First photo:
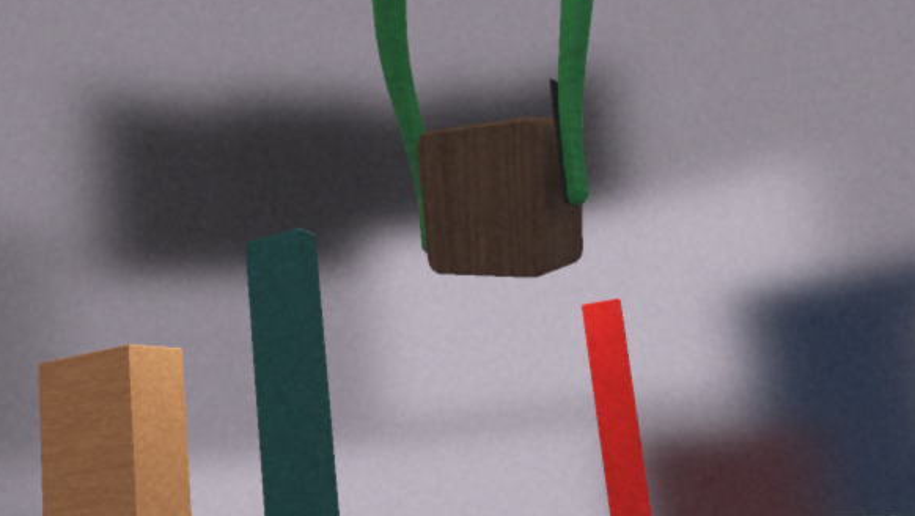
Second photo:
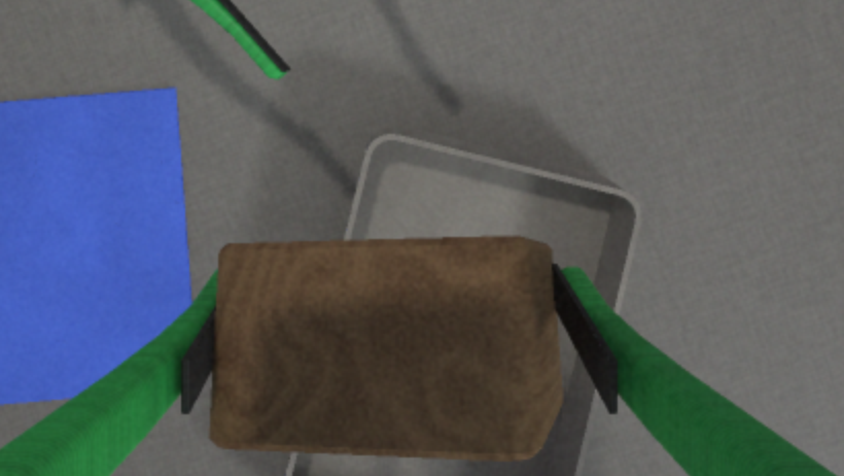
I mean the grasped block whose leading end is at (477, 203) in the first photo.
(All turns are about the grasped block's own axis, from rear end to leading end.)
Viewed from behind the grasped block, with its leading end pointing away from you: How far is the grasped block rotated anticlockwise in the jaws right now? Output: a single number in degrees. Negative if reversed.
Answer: 15
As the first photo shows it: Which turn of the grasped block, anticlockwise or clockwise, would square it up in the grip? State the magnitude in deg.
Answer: anticlockwise, 15°
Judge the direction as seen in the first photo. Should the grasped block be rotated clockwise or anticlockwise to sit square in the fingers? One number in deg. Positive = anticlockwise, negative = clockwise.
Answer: 15
